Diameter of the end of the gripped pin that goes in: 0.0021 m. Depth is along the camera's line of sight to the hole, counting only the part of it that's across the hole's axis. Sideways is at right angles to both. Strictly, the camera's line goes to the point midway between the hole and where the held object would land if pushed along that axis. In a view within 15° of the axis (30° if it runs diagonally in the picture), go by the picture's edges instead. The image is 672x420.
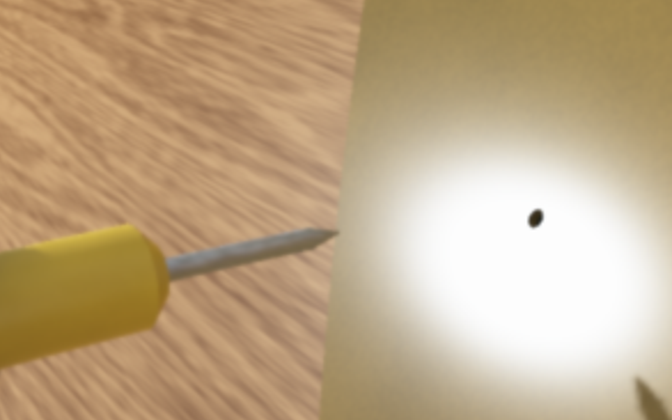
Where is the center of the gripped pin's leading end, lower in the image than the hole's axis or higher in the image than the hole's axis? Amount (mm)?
lower, 9.9 mm
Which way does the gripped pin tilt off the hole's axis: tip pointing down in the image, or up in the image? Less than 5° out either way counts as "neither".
up
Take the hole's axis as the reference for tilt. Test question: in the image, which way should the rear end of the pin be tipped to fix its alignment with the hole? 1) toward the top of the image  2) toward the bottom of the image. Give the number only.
1
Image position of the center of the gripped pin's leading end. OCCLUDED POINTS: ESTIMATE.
(338, 232)
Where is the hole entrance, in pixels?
(535, 218)
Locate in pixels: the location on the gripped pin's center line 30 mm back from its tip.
(39, 300)
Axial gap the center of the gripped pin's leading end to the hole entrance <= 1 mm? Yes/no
no
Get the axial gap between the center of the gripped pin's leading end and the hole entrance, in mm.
23.0 mm
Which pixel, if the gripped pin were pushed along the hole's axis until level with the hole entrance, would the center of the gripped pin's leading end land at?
(492, 298)
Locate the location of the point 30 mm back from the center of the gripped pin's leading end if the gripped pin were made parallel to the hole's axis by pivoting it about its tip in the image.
(70, 116)
